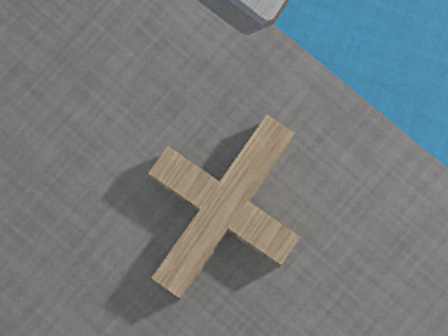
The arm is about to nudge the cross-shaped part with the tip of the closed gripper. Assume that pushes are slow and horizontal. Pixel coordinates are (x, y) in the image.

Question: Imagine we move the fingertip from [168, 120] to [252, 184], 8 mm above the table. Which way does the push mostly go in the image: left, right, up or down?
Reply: right

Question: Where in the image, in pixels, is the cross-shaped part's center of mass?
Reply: [223, 206]

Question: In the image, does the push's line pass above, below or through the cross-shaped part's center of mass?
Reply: Above it

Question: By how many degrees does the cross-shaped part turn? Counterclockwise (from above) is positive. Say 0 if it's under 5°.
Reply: -18
